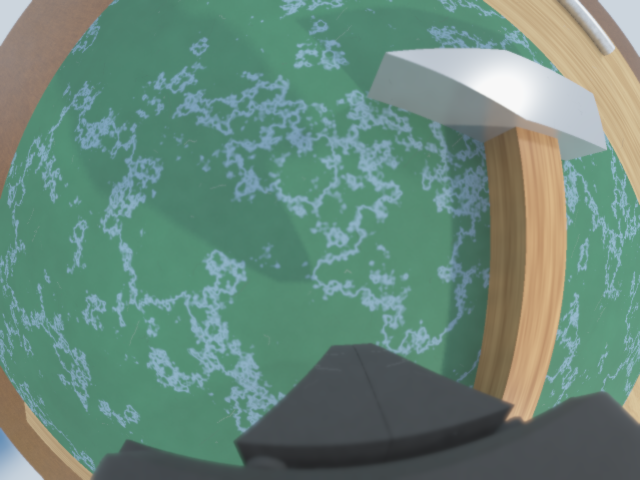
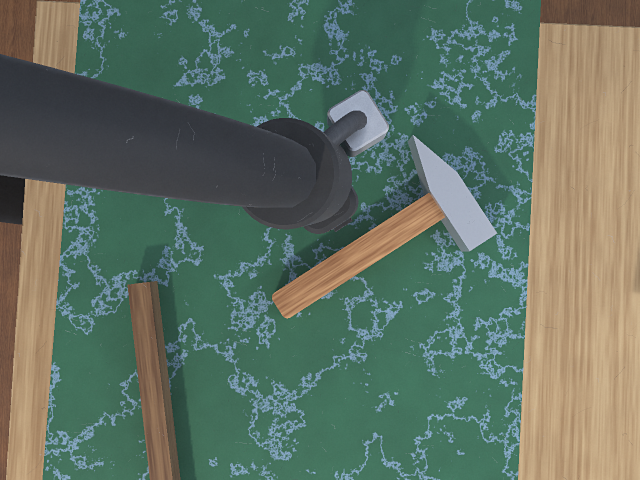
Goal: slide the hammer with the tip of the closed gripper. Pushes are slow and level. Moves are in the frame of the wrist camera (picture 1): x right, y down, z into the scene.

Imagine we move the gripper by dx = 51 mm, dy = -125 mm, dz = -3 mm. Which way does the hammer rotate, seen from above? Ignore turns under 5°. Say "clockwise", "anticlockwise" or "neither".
clockwise

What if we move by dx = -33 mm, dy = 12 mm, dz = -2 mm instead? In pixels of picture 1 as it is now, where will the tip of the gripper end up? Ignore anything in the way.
[245, 385]

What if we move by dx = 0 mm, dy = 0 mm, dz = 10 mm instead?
[347, 340]
